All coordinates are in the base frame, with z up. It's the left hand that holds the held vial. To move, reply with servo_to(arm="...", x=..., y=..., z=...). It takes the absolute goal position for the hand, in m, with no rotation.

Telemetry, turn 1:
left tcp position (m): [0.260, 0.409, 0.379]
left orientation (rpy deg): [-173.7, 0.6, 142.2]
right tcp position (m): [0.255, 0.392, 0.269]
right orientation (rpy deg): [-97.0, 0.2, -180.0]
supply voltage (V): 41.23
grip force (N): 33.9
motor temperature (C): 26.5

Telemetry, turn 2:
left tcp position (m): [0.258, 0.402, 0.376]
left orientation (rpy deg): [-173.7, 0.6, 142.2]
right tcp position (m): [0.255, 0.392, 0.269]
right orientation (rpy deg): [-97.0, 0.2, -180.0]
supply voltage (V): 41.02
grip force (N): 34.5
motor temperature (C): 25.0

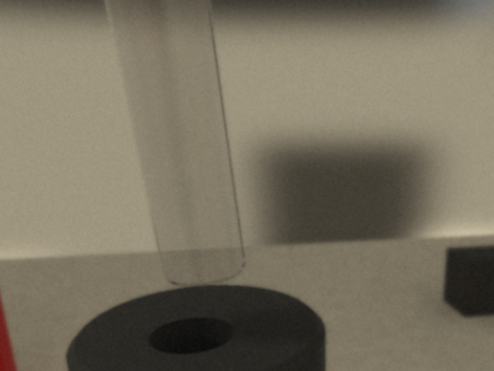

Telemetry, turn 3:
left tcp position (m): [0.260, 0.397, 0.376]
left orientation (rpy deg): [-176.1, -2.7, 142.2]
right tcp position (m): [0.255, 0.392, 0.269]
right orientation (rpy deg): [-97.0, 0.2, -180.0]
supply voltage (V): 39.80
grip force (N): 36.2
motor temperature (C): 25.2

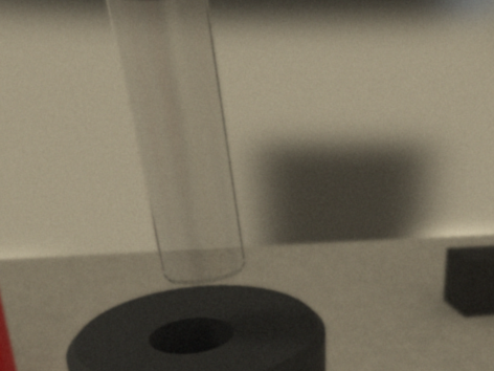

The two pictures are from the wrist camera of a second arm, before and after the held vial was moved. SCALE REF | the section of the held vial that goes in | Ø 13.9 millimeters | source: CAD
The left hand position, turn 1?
[0.260, 0.409, 0.379]

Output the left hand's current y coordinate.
0.397 m

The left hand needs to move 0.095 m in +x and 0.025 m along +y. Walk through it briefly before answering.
Now at [0.260, 0.397, 0.376]
Move by [0.095, 0.025, 0.000]
x: 0.260 + 0.095 = 0.355
y: 0.397 + 0.025 = 0.422
z: 0.376 + 0.000 = 0.376
So: servo_to(arm="left", x=0.355, y=0.422, z=0.376)
